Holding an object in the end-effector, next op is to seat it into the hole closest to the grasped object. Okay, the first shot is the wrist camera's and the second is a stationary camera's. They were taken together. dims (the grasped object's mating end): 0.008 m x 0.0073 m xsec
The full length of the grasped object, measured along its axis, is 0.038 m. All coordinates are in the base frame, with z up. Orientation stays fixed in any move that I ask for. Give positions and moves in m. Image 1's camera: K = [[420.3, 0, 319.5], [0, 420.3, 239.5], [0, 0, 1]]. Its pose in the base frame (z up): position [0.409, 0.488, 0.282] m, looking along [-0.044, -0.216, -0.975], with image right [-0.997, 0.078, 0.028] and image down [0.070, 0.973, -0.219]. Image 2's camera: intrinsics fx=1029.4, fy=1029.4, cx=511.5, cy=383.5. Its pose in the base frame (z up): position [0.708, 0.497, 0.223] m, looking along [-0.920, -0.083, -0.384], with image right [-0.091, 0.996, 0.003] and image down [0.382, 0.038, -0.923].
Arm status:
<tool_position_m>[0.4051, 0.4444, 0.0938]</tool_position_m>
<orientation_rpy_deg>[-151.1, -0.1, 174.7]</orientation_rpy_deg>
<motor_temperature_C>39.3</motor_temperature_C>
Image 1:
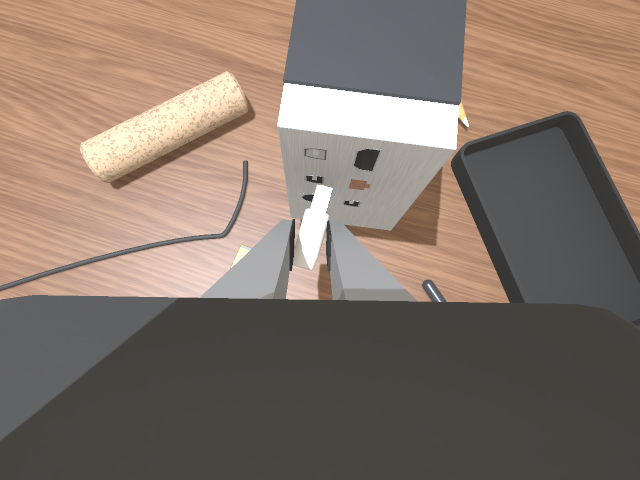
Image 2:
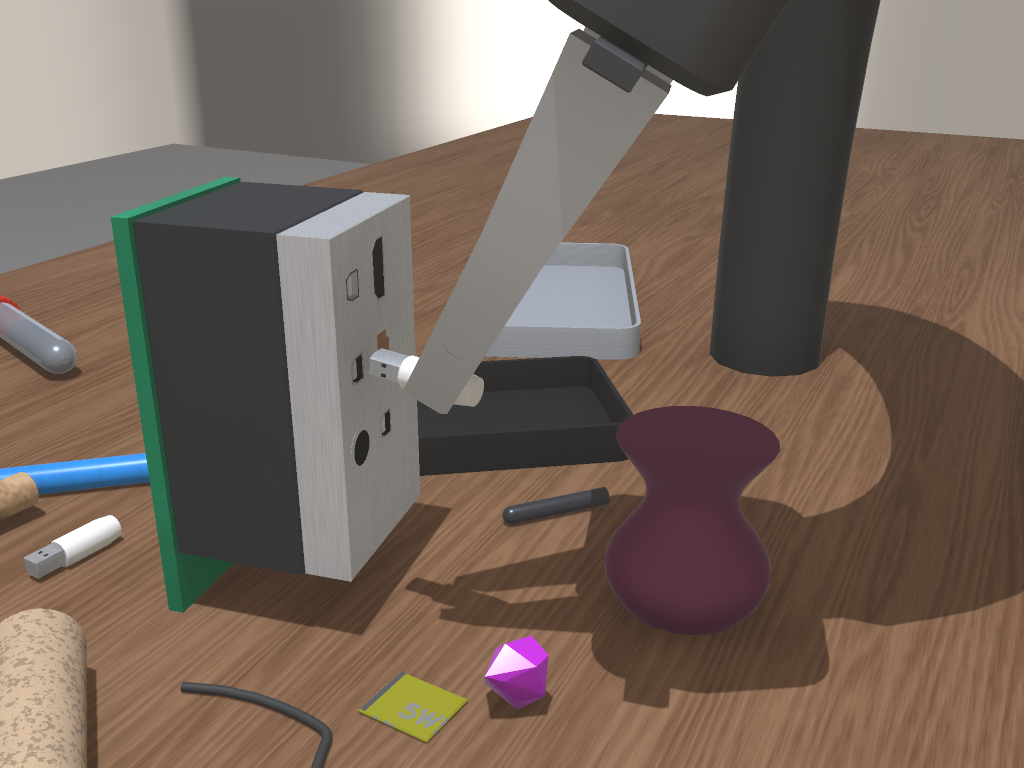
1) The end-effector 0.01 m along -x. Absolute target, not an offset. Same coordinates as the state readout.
[0.3951, 0.4444, 0.0938]
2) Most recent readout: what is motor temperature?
39.3 C
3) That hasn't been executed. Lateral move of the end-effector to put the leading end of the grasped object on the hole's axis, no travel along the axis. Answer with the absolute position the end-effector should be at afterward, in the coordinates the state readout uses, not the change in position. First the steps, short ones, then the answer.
Now at [0.4051, 0.4444, 0.0938]
Move by [0.0052, -0.0011, -0.0009]
x: 0.4051 + 0.0052 = 0.4103
y: 0.4444 - 0.0011 = 0.4433
z: 0.0938 - 0.0009 = 0.0929
Answer: [0.4103, 0.4433, 0.0929]
